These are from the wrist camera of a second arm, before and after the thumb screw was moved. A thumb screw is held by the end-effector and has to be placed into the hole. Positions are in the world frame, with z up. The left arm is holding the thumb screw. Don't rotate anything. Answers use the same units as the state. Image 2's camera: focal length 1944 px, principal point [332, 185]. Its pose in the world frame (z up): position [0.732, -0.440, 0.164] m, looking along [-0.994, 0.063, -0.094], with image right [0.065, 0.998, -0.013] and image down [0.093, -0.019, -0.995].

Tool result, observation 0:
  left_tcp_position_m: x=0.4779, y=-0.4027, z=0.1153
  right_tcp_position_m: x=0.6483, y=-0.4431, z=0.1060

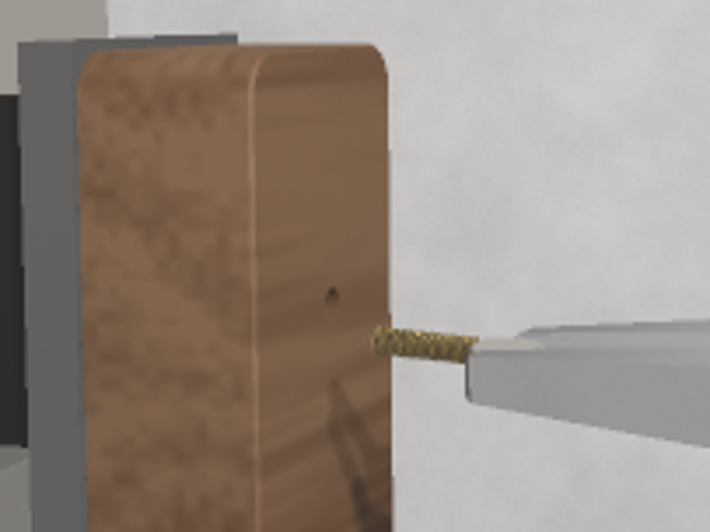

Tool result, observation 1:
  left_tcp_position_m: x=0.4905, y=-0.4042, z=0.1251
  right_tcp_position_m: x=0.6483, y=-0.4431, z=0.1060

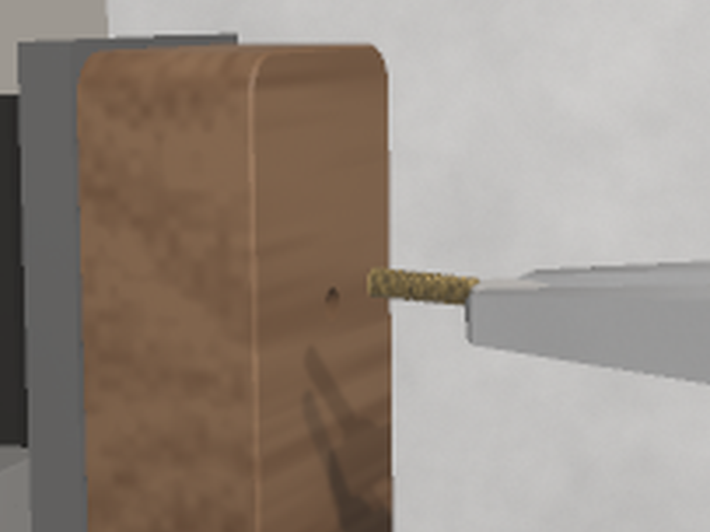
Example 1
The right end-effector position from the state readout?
x=0.6483, y=-0.4431, z=0.1060
